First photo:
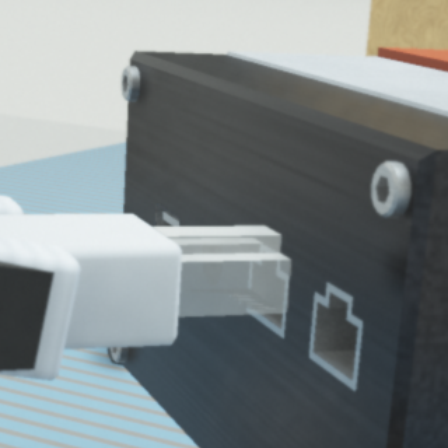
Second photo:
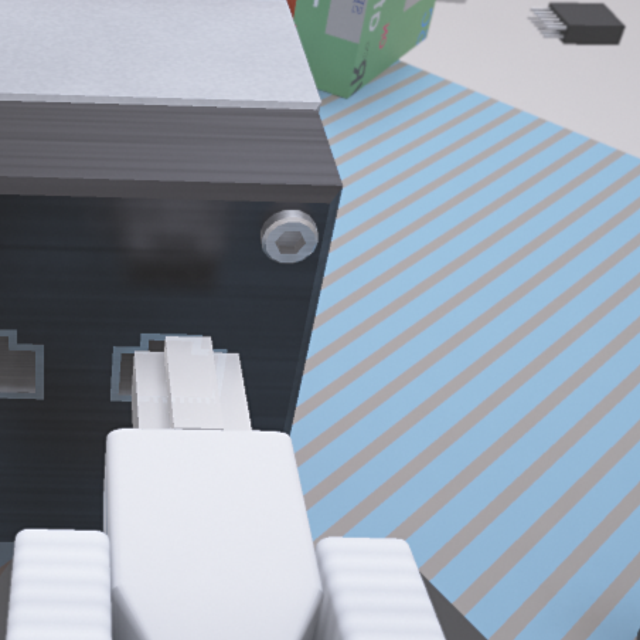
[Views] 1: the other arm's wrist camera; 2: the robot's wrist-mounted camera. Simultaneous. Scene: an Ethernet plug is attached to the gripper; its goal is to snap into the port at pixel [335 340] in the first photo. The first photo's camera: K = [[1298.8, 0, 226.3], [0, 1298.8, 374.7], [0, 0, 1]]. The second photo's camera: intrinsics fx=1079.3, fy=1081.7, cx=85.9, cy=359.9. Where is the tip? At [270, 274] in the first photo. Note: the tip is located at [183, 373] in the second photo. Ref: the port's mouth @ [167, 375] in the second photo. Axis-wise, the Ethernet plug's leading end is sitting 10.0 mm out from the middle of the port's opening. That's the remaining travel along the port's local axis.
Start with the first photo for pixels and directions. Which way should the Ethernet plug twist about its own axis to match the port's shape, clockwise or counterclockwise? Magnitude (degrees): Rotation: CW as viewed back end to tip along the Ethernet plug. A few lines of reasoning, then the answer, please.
Across its tip, its midline runs from [267, 308] to [273, 239]
Matched to the port, that would run from [267, 308] to [273, 239]
So it's rolled about 0°
Answer: 0°
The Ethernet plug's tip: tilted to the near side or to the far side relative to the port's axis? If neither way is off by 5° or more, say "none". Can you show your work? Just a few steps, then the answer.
If it were straight, the Ethernet plug would be seen about 67° from end-on
It's seen about 66° from end-on
Its back end leans 67 - 66 = 1° to the near side, so its tip points to the far side
Answer: none
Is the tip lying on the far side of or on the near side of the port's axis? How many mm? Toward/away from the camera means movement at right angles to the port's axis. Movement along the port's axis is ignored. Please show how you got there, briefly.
The first photo: tip at [270, 274], port at [335, 340]
The second photo: tip at [183, 373], port at [167, 375]
Let g be the gap along the axis, d the offset away from the first photo's camera, and s the offset downward in the first photo
s ≈ -8.6 mm
In the first photo it looks 7.5 mm out along the axis: 0.9 g + 0.44 d + 0.01 s = 7.5
In the second photo it looks 1.9 mm across the axis (right is positive): -0.99 d + 0.15 s = 1.9
Solving: g = 10.0 mm, d = -3.2 mm
Answer: Near side, 3.2 mm
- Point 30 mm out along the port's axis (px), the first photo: [110, 351]
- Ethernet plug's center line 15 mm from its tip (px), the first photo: [155, 277]
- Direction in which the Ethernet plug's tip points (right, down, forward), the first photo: [0.93, -0.05, 0.37]
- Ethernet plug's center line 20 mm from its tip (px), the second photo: [198, 504]
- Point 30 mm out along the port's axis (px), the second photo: [182, 564]
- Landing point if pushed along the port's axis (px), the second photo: [178, 318]
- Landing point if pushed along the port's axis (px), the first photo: [343, 272]
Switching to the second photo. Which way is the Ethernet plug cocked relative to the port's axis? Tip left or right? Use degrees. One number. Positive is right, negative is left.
0
